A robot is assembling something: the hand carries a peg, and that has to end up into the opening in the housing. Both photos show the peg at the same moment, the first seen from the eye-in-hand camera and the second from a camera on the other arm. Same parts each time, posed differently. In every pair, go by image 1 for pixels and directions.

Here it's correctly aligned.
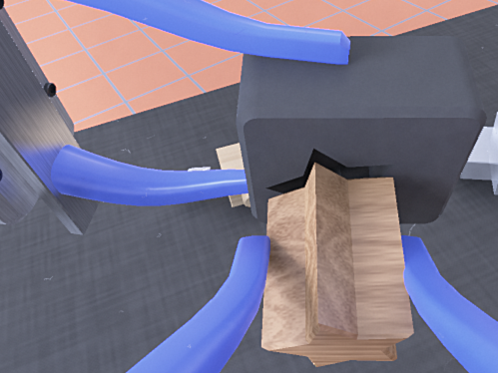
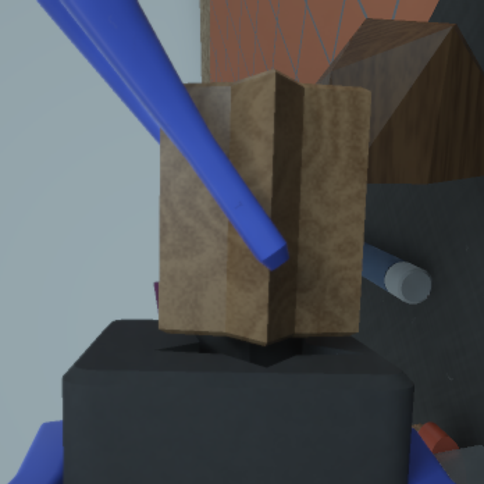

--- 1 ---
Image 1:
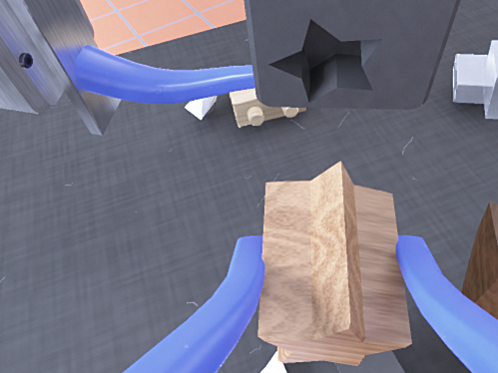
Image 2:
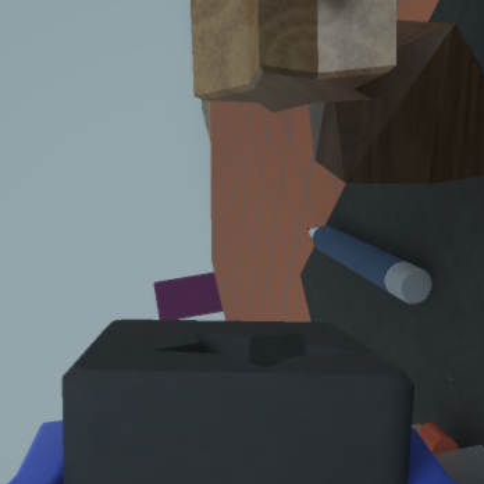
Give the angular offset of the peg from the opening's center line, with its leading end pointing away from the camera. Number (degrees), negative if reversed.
3

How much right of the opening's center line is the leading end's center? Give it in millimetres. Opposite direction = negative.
-0.8

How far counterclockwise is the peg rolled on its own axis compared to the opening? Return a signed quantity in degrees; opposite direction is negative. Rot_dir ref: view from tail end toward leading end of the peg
-27

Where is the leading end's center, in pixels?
(326, 196)

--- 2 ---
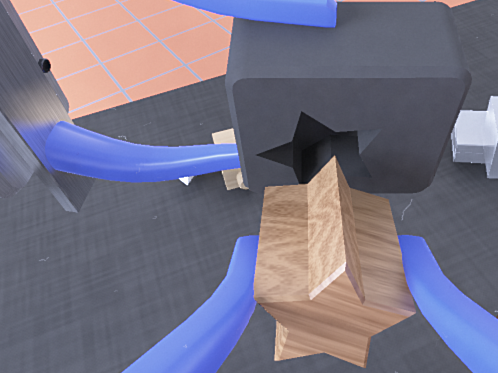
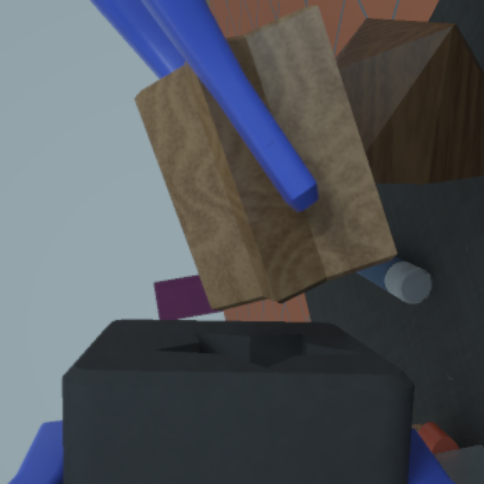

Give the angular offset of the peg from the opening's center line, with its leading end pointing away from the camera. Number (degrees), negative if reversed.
21

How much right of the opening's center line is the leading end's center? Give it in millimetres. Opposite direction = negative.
0.0

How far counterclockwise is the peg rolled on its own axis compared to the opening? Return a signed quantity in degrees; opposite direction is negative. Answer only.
-25

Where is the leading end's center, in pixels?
(324, 207)
